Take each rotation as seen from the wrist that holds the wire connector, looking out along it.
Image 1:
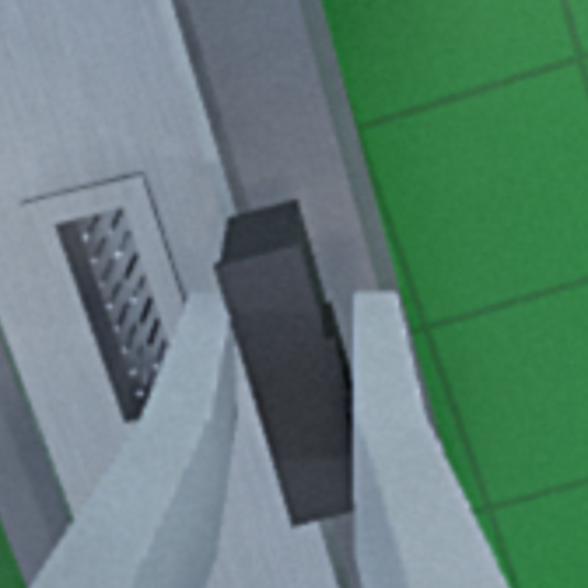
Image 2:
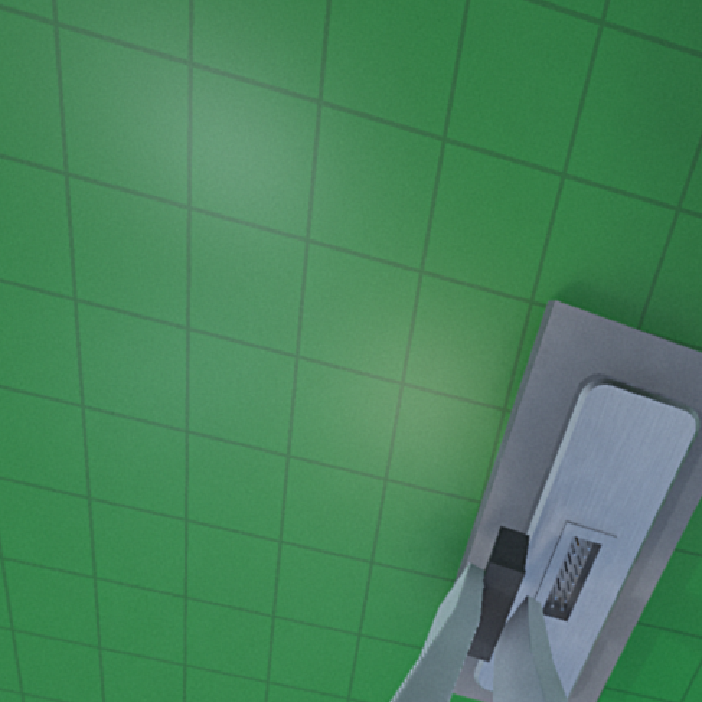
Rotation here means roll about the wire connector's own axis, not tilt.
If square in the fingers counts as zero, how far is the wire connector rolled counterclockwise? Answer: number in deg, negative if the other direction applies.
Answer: +15
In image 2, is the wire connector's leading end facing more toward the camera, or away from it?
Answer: Away
